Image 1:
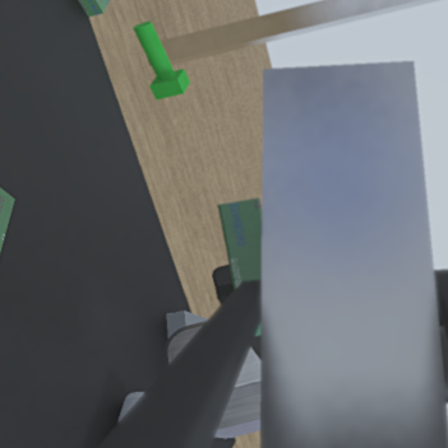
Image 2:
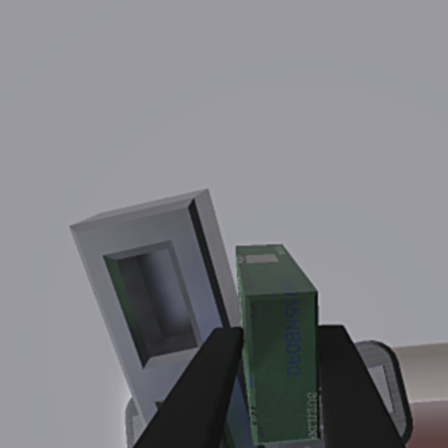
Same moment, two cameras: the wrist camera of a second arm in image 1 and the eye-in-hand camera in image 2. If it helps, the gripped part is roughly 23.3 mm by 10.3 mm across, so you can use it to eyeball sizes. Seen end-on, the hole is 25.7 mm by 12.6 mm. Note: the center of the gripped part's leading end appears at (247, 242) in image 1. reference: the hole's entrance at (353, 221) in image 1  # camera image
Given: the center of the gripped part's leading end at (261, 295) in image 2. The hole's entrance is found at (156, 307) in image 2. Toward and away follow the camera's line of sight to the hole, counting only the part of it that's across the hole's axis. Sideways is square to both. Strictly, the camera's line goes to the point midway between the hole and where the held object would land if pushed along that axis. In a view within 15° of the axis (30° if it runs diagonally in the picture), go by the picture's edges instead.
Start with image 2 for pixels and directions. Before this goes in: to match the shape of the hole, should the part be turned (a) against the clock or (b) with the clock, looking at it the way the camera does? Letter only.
a
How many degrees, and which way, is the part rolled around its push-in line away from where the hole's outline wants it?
11° clockwise.
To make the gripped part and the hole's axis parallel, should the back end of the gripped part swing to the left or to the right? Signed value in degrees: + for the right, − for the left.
-5
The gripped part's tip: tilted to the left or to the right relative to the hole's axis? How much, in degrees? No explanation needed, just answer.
Left, 5°
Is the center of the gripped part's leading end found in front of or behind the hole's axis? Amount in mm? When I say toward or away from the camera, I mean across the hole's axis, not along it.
In front, 16.6 mm
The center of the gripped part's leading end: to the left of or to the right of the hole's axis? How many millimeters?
Right, 19.9 mm
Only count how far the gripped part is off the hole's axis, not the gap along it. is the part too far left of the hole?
no
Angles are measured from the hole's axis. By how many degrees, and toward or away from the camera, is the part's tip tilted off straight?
6 degrees, away from the camera.
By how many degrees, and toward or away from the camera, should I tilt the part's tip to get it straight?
6 degrees, toward the camera.
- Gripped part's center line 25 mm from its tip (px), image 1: (256, 276)
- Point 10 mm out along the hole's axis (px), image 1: (355, 239)
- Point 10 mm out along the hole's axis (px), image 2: (146, 320)
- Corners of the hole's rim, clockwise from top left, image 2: (113, 261), (165, 250), (197, 350), (148, 360)
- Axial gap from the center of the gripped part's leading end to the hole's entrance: 6.6 mm
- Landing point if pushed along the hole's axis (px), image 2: (262, 288)
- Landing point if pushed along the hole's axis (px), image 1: (240, 231)
